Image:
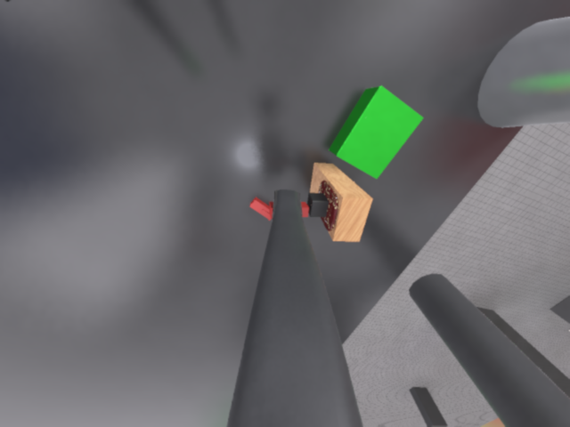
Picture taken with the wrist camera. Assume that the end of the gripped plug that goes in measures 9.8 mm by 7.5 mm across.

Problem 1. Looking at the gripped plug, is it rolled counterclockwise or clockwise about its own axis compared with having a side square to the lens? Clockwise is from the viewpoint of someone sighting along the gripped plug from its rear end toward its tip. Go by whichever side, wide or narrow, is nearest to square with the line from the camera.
Clockwise
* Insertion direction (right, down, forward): [0.99, 0.03, 0.10]
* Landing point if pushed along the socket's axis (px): (310, 209)

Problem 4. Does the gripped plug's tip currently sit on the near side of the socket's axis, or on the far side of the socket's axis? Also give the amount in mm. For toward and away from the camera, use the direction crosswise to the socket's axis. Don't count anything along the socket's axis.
Hard to tell from this view: somewhere between 15.0 mm to the near side and 1.0 mm to the near side. A closer look or another angle would help.
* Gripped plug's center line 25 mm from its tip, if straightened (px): (272, 208)

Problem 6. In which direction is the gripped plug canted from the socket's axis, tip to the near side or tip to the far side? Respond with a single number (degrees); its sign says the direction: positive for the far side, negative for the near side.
+4
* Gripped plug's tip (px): (306, 209)

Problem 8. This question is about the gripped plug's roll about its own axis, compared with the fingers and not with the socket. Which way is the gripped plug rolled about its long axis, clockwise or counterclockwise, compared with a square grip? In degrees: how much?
Unclear from this view: somewhere between 2° clockwise and 33° counterclockwise. A closer look or another angle would help.
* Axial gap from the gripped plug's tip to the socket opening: 2.7 mm

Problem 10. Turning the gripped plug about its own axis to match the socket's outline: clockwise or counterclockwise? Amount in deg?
Unclear from this view: probably between 23° clockwise and 12° counterclockwise. I'd look again from closer, or from another side.
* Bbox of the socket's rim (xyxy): [307, 196, 311, 212]
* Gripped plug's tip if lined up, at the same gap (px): (305, 204)
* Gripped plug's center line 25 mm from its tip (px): (272, 209)
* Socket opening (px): (309, 204)

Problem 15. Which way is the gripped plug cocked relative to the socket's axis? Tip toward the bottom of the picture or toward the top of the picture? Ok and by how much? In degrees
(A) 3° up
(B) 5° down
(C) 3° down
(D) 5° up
A
